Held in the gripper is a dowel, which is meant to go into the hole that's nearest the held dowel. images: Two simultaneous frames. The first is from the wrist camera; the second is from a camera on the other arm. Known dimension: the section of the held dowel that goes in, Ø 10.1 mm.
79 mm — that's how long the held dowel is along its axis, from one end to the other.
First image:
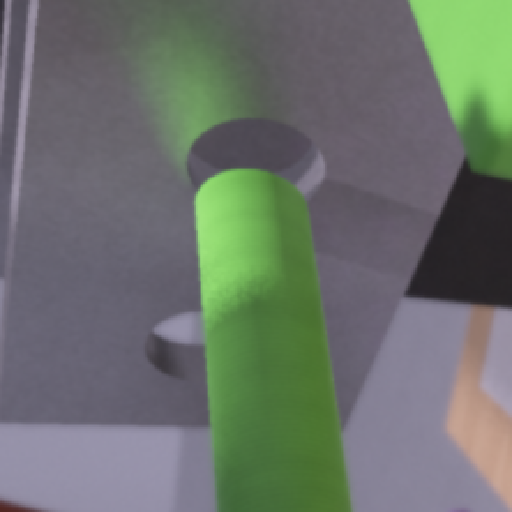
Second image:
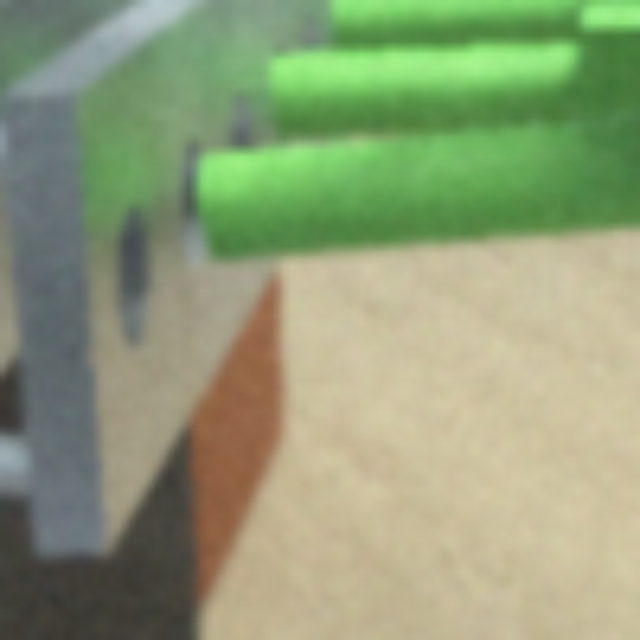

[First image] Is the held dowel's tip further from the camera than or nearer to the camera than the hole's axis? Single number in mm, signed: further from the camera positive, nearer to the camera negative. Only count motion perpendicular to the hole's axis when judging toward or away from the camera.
3.2

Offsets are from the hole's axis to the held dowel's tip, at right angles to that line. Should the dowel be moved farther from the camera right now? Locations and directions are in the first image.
No

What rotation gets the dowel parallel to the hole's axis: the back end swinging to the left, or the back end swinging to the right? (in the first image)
right

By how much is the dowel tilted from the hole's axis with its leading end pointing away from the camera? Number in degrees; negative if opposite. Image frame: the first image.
1
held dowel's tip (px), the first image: (253,208)
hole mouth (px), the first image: (257,168)
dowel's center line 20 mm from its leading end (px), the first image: (269,355)
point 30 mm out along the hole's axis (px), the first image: (310,397)
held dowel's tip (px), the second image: (210,210)
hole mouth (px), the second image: (194,203)
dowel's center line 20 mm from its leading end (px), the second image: (421,192)
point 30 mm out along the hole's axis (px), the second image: (509,197)
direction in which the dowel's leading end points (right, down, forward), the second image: [-0.95, 0.05, 0.31]
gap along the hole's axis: 2.3 mm
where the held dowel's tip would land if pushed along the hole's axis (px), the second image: (187,210)
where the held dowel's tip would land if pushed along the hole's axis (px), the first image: (249,193)
